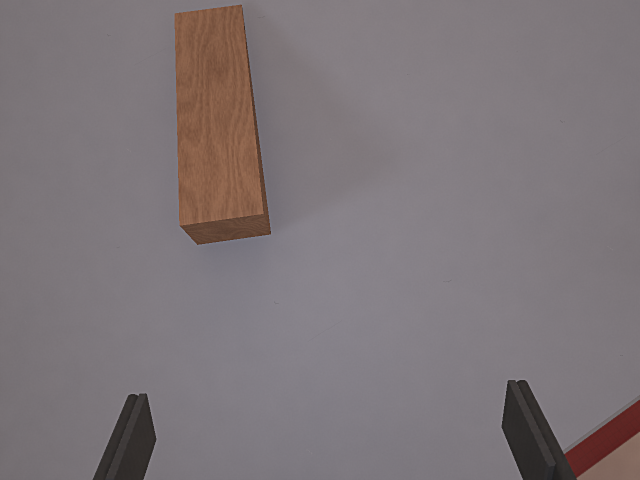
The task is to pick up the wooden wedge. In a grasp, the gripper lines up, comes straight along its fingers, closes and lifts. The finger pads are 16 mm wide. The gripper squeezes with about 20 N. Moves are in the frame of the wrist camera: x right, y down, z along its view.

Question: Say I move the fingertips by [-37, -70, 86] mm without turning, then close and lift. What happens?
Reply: It's held firmly, and lifts cleanly.

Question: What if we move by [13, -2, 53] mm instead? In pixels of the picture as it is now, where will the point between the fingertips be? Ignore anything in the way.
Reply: [361, 359]
